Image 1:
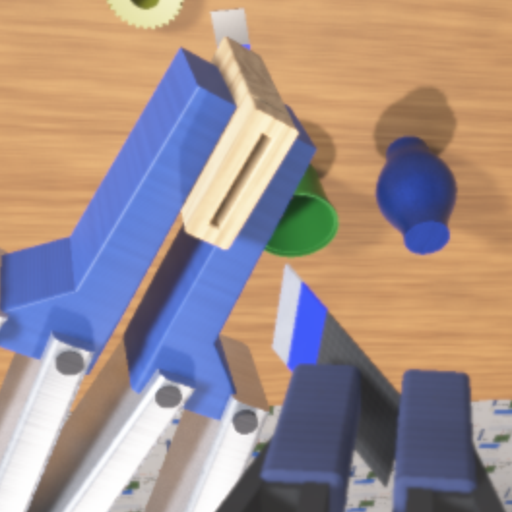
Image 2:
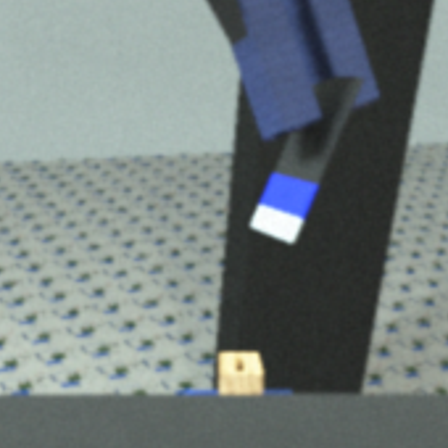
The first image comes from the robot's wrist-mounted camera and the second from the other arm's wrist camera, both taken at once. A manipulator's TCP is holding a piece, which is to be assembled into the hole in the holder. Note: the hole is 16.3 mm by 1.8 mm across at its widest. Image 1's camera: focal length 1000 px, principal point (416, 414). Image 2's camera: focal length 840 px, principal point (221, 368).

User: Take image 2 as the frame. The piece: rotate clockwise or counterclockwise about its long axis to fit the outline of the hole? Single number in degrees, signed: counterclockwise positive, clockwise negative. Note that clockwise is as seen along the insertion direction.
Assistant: -27
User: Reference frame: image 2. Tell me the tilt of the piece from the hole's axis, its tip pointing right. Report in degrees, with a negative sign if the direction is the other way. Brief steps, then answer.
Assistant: Tip at (271, 234)
20 mm back along its center line: (318, 124)
If it were straight, that would be at (272, 114)
The difference has a component of 46.5 px right
At about 5.92 px/mm, that's 46.5 / 5.92 = 7.9 mm
Its rear end leans asin(7.9 / 20) = 23° that way, so its tip points left
Final answer: -23
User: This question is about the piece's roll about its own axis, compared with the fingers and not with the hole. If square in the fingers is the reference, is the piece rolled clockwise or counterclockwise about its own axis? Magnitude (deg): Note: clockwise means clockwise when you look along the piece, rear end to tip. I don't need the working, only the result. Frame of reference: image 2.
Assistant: clockwise, 13°
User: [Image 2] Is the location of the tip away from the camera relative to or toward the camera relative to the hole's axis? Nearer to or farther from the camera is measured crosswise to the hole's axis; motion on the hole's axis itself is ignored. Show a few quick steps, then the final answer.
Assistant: Image 2: tip at (271, 234), hole at (239, 362)
Image 1: tip at (280, 307), hole at (240, 182)
Let g be the gap along the axis, d the offset away from image 2's camera, and s the offset to the right in image 2
s ≈ 5.4 mm
In image 2 it looks 22.3 mm out along the axis: 0.98 g + 0.17 d = 22.3
In image 1 it looks -0.4 mm across the axis (right is positive): 0.75 d + 0.66 s = -0.4
Solving: g = 23.7 mm, d = -5.3 mm
Final answer: toward
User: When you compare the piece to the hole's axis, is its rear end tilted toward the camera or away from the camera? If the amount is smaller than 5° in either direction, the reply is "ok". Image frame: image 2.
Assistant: ok
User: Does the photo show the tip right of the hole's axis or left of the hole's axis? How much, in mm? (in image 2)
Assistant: right, 5.4 mm
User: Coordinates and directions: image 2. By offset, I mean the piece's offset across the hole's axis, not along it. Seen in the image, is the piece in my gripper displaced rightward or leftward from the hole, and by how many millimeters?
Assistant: Rightward, 5.4 mm
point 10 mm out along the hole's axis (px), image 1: (251, 212)
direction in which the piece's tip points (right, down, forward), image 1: [-0.57, -0.67, 0.48]
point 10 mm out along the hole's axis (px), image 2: (240, 308)
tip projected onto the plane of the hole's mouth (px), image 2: (269, 368)
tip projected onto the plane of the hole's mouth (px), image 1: (253, 226)
